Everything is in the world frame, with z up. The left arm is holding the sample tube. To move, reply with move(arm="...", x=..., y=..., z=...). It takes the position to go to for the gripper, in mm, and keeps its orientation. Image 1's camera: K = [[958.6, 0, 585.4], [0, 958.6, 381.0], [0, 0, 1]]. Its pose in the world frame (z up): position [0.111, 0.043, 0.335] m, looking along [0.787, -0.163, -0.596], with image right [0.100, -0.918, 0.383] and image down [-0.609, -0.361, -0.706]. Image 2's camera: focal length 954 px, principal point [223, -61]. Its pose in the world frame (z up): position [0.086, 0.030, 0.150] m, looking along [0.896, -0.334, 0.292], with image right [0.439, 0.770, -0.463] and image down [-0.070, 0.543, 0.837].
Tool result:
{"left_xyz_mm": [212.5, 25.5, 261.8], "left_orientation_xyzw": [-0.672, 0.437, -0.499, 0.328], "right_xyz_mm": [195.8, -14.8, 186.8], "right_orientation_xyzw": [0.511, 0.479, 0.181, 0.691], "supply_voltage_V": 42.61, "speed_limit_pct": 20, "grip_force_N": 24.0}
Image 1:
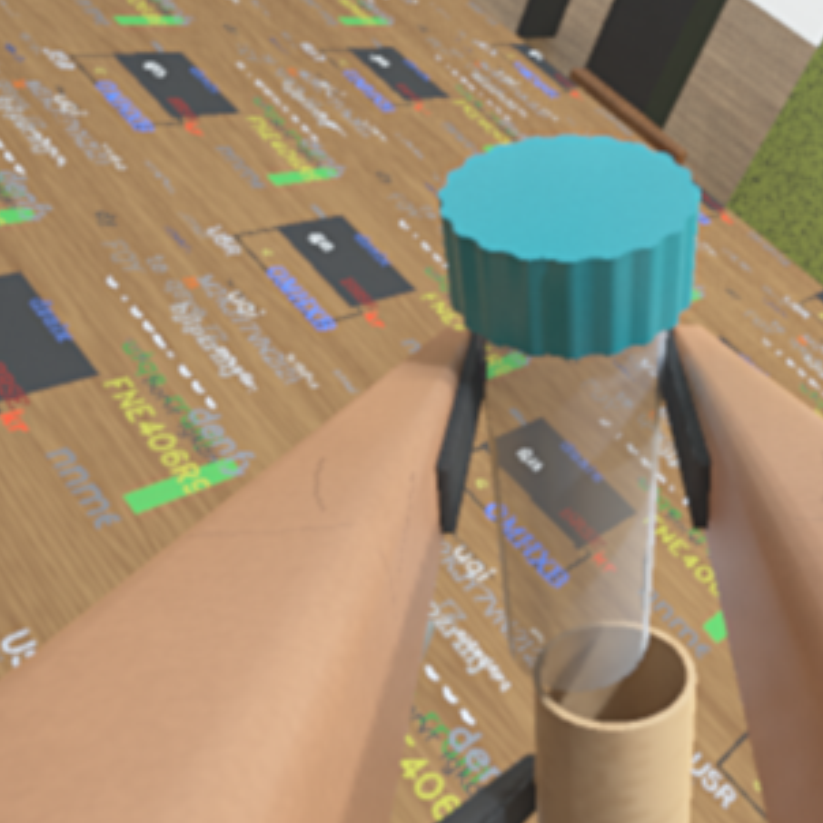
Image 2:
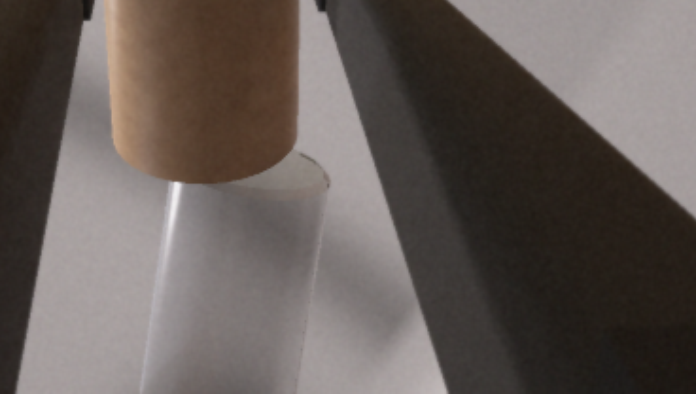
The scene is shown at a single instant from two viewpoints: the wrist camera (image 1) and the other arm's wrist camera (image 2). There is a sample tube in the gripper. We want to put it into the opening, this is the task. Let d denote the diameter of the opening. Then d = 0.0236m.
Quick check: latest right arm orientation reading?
[0.511, 0.479, 0.181, 0.691]
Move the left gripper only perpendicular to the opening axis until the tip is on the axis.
move(arm="left", x=210.1, y=20.2, z=264.9)
